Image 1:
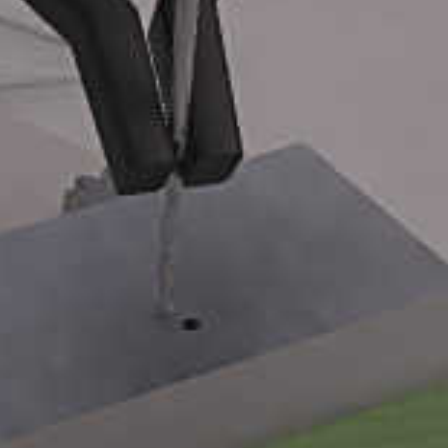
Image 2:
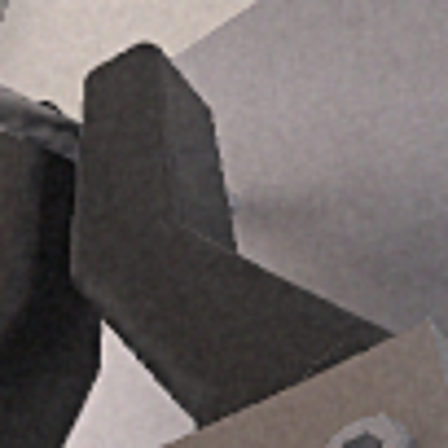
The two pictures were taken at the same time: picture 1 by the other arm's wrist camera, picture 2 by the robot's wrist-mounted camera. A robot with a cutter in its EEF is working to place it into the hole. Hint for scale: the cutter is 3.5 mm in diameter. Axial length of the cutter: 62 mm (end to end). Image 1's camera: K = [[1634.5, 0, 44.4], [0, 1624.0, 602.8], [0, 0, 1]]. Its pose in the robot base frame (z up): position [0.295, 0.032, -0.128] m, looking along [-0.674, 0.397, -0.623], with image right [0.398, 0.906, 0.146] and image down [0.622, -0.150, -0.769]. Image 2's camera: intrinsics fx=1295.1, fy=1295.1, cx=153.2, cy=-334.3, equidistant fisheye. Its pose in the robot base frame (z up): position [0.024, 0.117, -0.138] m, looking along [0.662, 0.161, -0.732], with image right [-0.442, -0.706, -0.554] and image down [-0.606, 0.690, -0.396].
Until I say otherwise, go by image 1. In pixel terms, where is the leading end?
(162, 309)
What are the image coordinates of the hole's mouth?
(191, 324)
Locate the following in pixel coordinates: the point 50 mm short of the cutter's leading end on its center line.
(183, 43)
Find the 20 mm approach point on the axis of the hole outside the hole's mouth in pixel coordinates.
(189, 226)
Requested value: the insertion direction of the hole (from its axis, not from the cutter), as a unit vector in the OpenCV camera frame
[0.08, 0.71, 0.70]
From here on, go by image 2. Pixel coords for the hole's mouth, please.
(186, 176)
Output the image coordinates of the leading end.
(230, 207)
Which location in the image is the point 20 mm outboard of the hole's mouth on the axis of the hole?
(119, 133)
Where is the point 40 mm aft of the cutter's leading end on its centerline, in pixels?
(43, 126)
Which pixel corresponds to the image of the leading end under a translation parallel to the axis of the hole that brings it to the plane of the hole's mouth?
(230, 207)
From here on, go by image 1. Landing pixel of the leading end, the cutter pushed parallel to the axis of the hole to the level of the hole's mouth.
(162, 311)
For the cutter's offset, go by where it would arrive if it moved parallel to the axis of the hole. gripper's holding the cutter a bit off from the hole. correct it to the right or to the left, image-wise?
to the right
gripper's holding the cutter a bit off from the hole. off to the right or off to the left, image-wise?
to the left
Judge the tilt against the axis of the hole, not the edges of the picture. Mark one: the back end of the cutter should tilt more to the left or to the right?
left
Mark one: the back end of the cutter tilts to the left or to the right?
right
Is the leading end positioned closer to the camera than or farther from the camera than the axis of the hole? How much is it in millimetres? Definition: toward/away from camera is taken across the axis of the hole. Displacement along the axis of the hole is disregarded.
farther, 4.5 mm
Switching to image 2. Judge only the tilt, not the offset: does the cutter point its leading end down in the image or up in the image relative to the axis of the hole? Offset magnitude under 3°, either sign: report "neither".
neither
